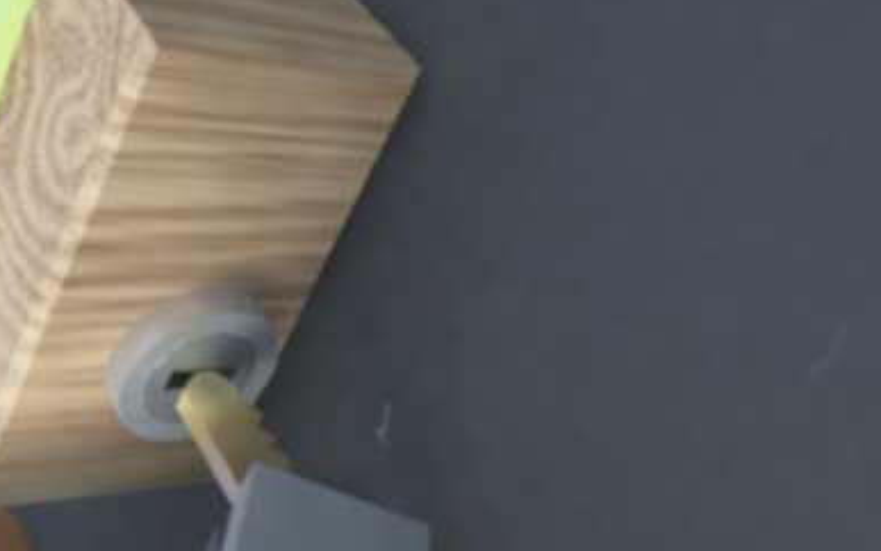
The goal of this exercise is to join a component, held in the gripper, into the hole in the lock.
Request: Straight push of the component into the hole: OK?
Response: Yes. It's lined up and straight, so push it straight in.
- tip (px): [201, 379]
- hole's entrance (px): [201, 378]
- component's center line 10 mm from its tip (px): [236, 438]
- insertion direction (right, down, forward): [-0.55, -0.57, 0.60]
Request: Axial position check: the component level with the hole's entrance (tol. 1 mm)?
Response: yes
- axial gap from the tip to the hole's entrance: 0 mm
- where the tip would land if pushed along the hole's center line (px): [200, 378]
